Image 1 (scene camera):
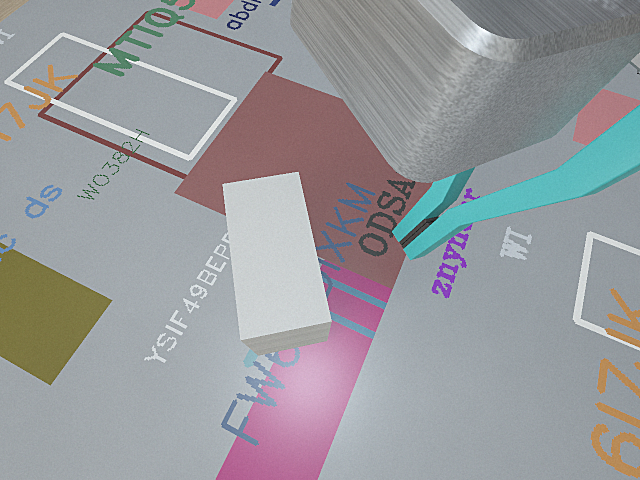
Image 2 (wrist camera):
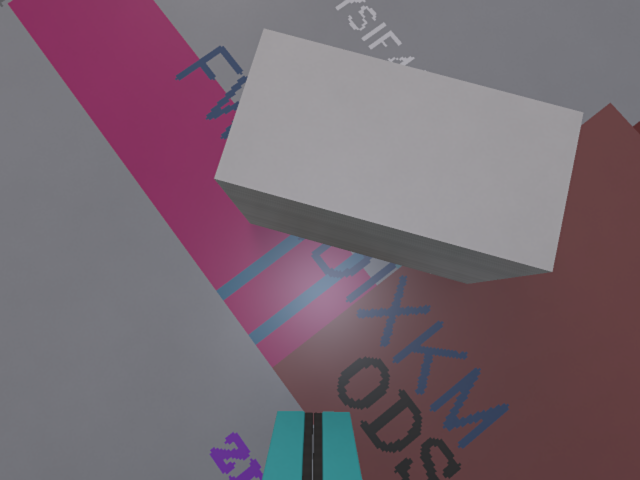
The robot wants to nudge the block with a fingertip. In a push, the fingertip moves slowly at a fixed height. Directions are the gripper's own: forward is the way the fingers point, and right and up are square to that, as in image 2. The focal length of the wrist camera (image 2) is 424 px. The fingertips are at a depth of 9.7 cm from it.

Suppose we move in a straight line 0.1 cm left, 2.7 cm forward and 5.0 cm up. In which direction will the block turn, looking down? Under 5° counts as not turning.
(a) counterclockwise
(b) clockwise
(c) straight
b
